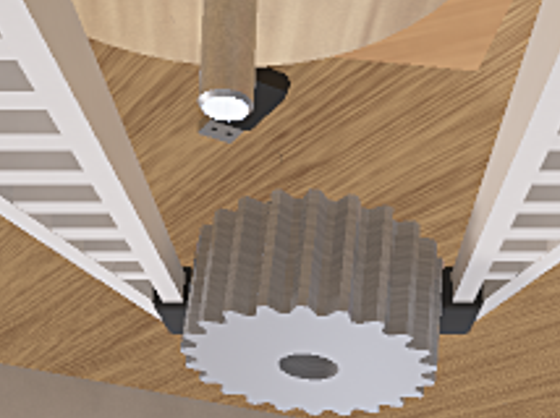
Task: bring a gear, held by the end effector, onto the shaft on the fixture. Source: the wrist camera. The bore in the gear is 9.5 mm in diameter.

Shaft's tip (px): (225, 108)
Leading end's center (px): (319, 261)
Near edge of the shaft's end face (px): (225, 96)
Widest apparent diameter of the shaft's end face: 45 px
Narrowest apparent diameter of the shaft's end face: 24 px
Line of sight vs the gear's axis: 59.5°
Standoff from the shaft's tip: 26.3 mm
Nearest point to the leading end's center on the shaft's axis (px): (219, 257)
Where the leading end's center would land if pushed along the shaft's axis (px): (322, 114)
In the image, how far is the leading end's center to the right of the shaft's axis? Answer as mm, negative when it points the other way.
16.2
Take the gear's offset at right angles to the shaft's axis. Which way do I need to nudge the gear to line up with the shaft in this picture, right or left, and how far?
Left, 16.2 mm
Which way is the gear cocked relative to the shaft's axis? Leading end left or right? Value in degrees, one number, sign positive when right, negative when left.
4.8
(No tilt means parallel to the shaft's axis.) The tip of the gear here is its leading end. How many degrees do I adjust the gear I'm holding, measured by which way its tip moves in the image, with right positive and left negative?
-4.8°
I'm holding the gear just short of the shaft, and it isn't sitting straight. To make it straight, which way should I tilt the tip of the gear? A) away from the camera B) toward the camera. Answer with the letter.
B
